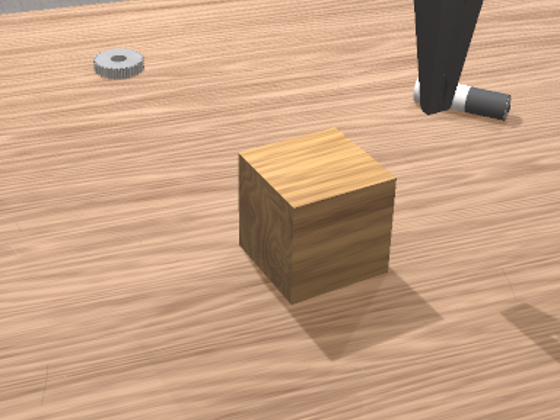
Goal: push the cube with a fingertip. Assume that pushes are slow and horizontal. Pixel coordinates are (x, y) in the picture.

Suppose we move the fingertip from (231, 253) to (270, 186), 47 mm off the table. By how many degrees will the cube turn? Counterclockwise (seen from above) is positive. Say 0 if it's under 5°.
-17
